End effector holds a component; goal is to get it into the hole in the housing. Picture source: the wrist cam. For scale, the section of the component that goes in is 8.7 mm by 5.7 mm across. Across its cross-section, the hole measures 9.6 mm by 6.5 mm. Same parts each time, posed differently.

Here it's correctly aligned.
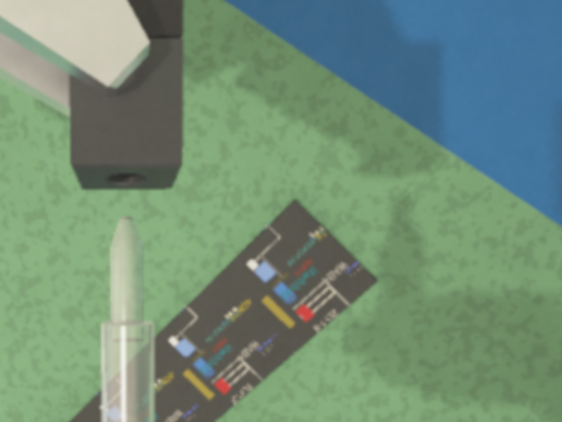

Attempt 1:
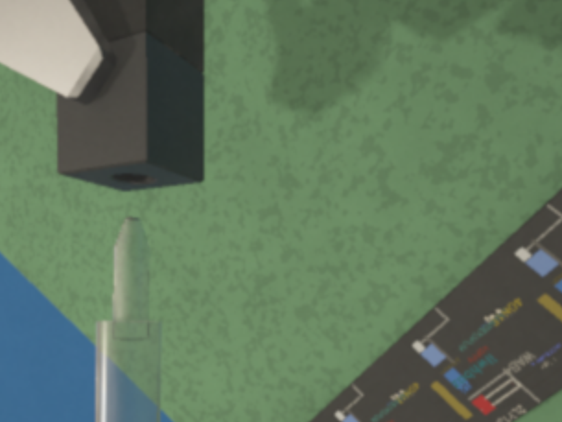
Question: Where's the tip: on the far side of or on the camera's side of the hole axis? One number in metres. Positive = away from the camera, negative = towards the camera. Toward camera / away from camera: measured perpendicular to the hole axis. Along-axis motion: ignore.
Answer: 0.0001

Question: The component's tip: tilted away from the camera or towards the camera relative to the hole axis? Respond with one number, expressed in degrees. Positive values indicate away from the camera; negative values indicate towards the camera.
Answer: 2.1

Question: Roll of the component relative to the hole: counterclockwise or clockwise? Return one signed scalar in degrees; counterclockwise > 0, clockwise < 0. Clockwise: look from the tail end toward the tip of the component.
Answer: -11.0
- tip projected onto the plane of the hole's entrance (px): [132, 179]

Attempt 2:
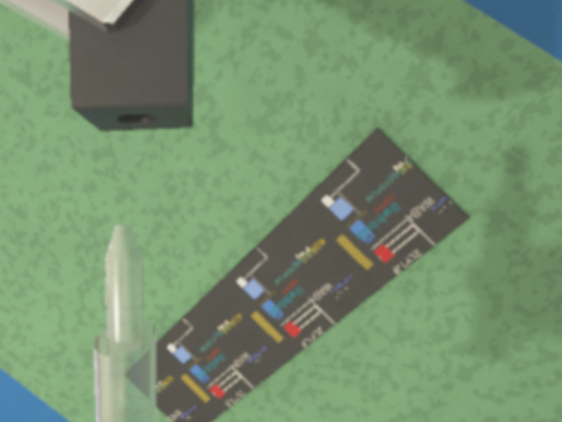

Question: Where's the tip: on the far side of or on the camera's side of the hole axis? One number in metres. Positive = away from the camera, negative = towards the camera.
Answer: -0.0085

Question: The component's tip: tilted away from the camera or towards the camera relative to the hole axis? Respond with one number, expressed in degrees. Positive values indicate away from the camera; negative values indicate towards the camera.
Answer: -6.6

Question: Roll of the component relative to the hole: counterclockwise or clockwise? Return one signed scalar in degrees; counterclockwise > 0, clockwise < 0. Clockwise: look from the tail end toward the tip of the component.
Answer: 4.3
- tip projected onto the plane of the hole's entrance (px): [122, 109]

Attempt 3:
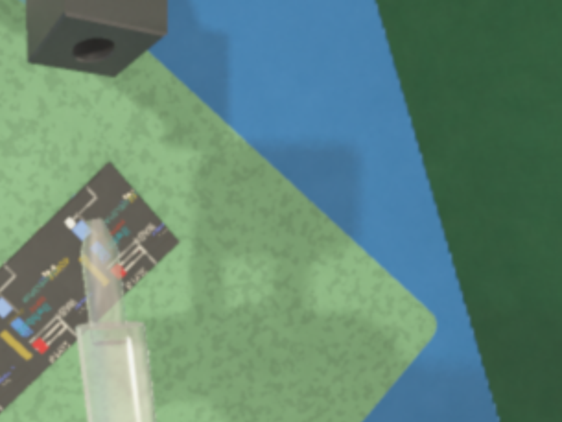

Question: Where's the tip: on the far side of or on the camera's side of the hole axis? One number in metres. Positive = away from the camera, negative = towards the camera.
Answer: -0.0014

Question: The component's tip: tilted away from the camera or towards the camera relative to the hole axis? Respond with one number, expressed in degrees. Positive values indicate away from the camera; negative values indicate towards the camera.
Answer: -1.6

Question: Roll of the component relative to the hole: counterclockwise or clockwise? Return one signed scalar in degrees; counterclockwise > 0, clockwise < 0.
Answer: -0.7
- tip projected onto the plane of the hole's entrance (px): [93, 47]

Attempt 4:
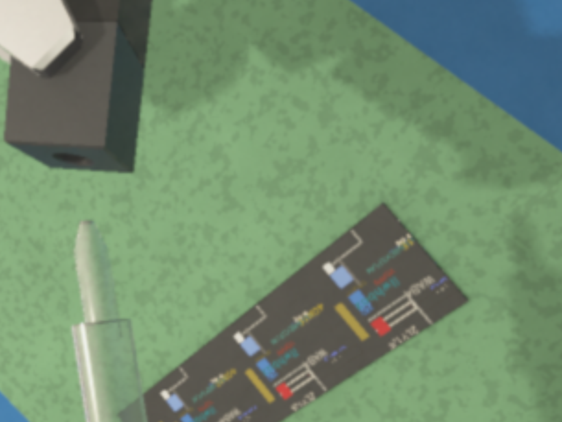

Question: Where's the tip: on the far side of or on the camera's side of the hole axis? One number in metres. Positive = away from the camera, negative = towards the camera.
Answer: -0.0012

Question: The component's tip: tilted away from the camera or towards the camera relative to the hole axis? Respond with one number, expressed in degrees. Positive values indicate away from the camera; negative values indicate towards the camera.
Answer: 7.4

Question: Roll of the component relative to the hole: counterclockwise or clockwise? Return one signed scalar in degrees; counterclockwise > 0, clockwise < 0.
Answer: 0.2
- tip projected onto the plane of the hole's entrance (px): [93, 161]

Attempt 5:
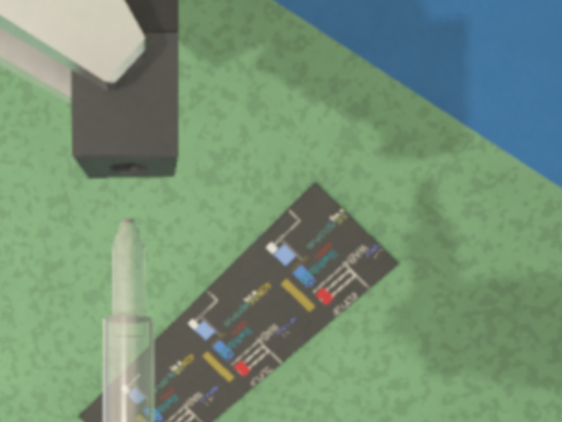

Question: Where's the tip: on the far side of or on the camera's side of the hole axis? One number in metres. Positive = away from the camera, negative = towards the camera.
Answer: 0.0000

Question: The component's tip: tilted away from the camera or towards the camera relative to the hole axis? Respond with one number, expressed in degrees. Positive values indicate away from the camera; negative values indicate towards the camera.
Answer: 8.1

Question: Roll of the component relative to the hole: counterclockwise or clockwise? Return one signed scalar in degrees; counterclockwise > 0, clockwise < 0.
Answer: -2.9
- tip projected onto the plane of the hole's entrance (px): [128, 168]

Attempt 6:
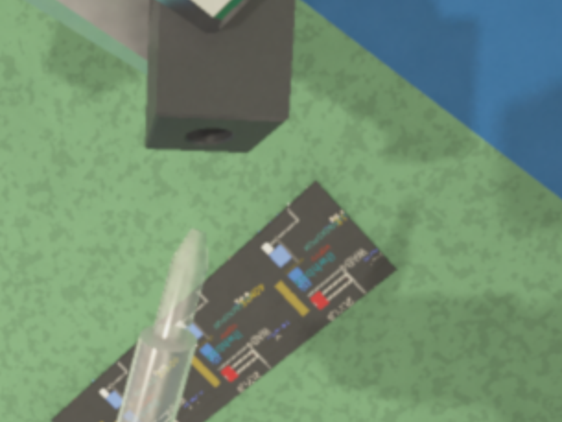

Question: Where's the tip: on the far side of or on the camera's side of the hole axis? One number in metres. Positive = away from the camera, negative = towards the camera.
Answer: 0.0062

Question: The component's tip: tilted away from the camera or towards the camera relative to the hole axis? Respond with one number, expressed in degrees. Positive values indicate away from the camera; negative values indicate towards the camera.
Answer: -6.8

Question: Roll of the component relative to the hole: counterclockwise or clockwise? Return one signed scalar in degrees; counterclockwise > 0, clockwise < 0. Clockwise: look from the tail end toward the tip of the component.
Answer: 16.8
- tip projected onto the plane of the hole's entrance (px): [202, 146]

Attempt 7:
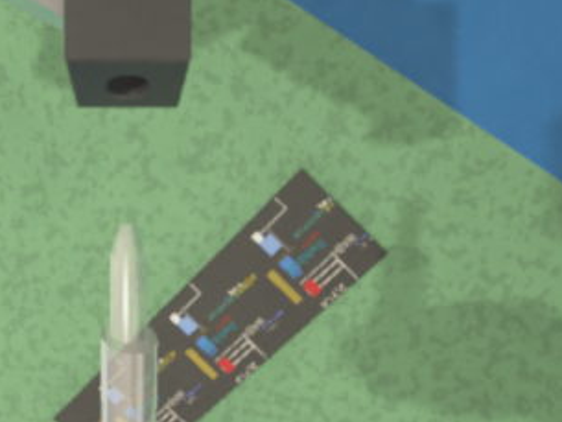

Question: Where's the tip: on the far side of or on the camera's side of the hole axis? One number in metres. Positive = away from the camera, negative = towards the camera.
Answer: -0.0002

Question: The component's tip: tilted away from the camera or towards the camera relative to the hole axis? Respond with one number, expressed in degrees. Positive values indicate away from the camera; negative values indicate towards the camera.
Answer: -12.2

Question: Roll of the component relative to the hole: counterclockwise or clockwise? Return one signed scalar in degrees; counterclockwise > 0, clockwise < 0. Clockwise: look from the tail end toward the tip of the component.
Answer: -4.9
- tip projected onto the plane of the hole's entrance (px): [127, 87]
